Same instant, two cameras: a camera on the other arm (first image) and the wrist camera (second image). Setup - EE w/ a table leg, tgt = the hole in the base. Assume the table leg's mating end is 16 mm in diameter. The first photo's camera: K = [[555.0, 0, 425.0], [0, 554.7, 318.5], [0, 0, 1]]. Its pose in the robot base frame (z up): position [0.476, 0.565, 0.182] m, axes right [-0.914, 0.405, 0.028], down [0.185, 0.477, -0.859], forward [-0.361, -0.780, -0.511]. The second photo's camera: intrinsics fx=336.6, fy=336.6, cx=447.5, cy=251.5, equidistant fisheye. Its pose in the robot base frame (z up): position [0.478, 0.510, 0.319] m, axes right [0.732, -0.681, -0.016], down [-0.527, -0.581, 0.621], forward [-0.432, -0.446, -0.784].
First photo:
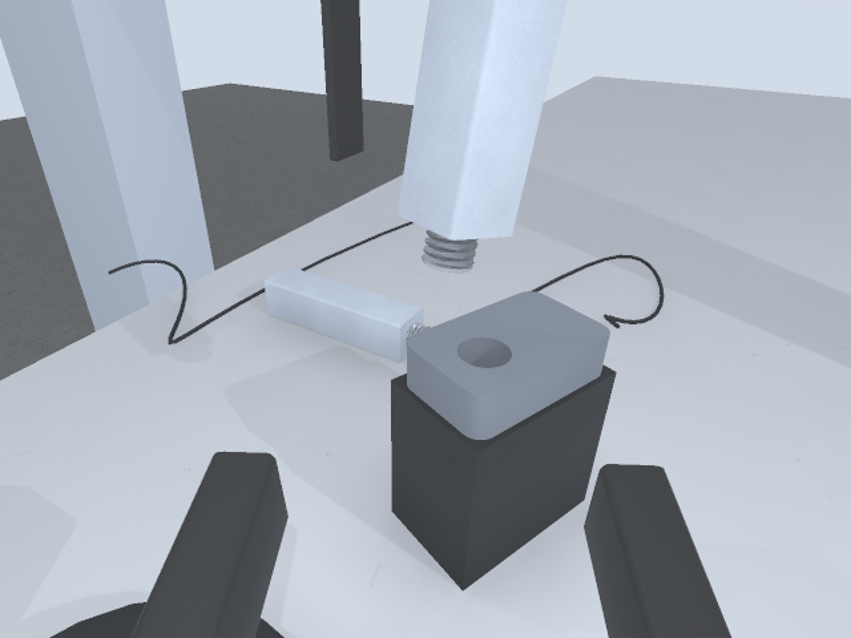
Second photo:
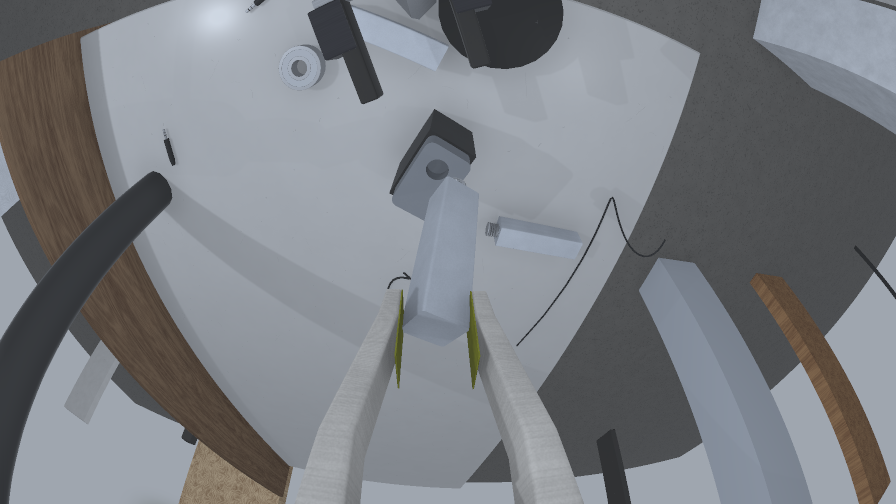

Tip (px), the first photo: [446, 264]
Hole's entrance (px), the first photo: [484, 351]
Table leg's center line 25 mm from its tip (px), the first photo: [463, 180]
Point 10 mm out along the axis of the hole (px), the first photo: [487, 325]
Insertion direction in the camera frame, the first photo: [-0.03, 0.86, 0.51]
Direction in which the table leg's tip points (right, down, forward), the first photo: [-0.17, 0.90, 0.39]
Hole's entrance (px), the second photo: [437, 169]
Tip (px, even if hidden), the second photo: [455, 186]
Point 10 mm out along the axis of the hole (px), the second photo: [436, 175]
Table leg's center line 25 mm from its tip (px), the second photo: [451, 209]
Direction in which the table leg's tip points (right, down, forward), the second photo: [0.11, -0.74, 0.67]
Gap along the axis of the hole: 28.6 mm
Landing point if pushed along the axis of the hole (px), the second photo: [455, 169]
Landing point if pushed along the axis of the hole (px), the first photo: [442, 344]

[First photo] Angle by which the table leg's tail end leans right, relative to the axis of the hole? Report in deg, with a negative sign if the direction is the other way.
7

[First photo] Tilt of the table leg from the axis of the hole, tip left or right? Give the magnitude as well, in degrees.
7° left

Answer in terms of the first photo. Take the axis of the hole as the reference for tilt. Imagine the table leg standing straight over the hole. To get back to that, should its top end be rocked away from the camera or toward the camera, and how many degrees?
Toward the camera, 8 degrees.

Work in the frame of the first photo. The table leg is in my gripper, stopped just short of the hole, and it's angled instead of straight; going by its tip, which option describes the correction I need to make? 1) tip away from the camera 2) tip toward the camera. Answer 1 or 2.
1

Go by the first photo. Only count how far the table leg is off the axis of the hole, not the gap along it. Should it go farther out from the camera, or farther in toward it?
Farther in toward the camera, 2.6 mm.

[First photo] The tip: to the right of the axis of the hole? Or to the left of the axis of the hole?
Left
